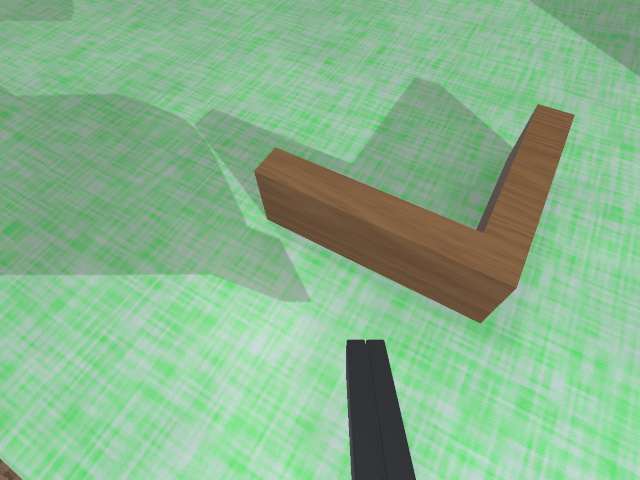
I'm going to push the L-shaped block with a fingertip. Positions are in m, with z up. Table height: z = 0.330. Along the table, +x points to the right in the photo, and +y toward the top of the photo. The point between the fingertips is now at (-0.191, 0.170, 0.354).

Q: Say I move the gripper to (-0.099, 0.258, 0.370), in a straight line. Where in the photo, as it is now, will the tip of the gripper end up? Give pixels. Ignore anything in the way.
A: (579, 123)

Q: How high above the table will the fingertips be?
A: 0.040 m

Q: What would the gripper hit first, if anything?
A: The L-shaped block
